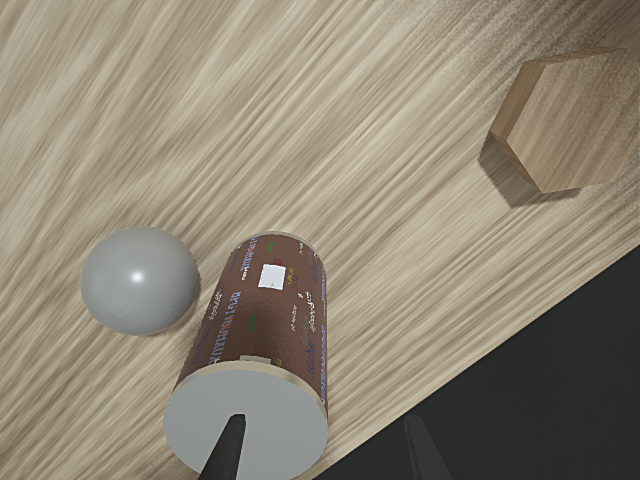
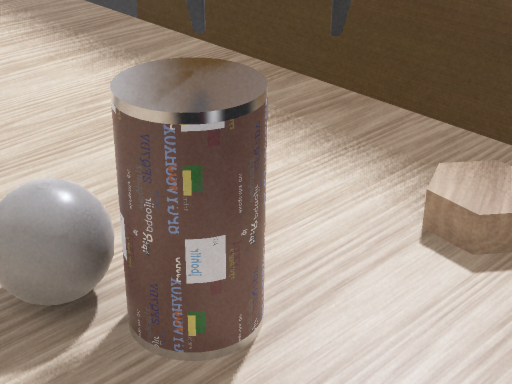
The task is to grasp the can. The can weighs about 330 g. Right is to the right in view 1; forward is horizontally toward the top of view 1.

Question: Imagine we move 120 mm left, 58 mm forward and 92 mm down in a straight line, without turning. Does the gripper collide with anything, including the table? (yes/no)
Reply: no
